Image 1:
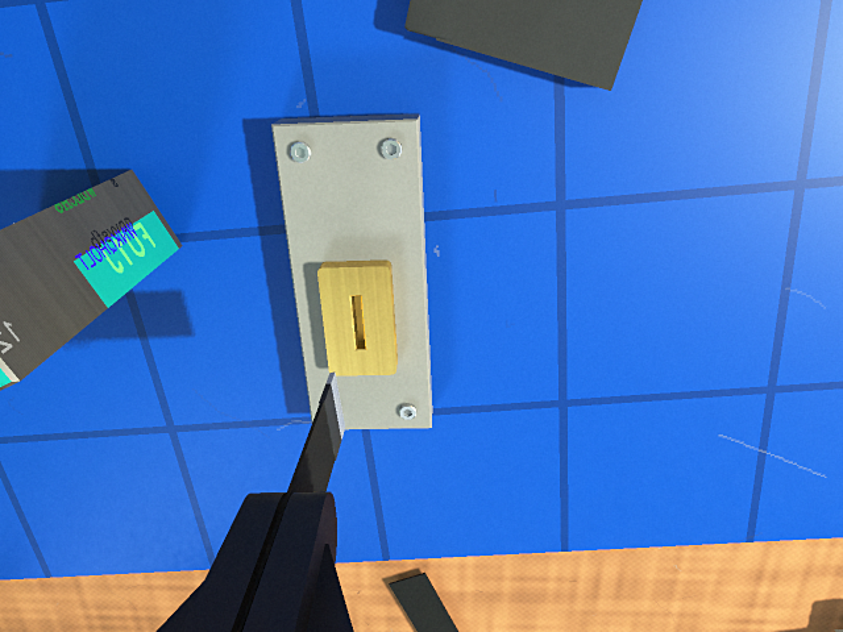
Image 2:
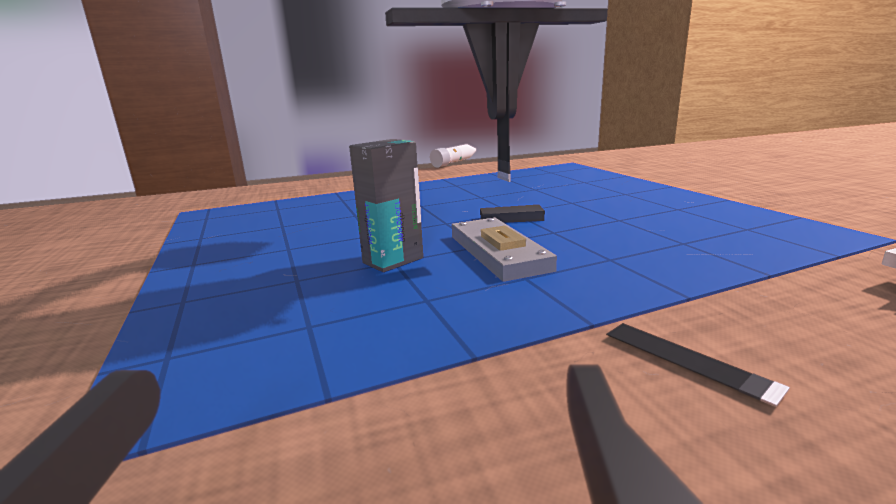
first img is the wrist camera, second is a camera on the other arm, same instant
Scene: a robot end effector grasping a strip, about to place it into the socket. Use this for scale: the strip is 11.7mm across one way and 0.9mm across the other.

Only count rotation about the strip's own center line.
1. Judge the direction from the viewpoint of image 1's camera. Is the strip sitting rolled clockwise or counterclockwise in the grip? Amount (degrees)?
3.5° counterclockwise
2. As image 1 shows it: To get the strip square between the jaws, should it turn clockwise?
yes
